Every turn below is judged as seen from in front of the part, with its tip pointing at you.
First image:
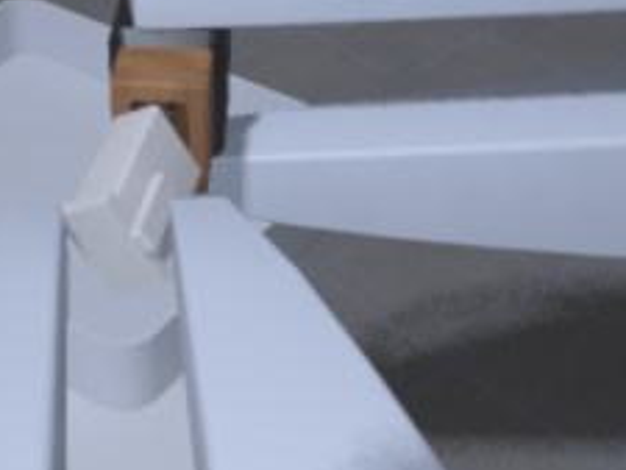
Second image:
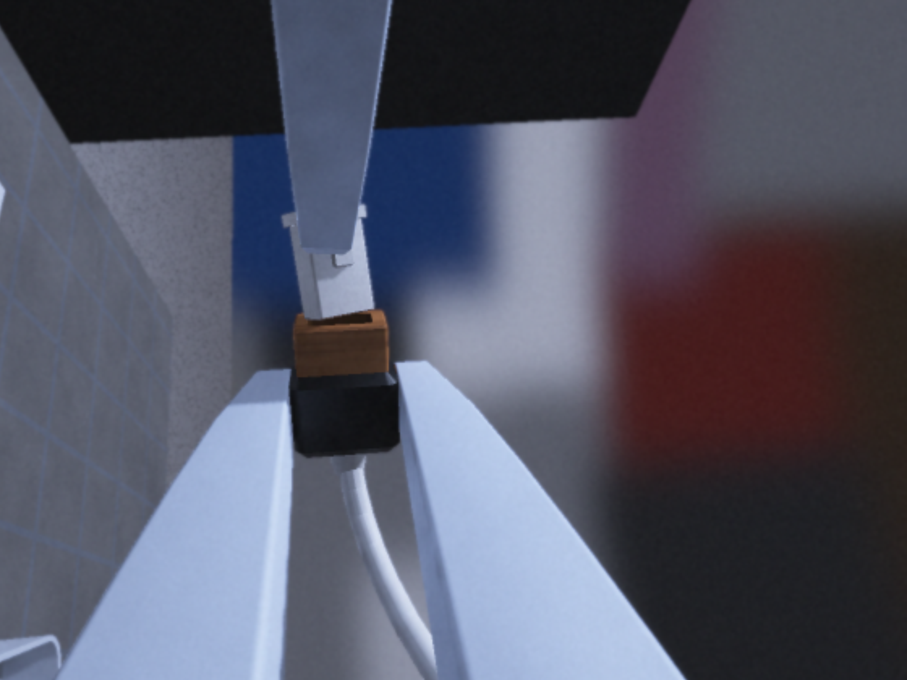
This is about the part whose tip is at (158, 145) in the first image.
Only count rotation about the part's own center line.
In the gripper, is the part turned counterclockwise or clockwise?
Clockwise

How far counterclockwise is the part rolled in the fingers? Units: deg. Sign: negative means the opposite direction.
-31
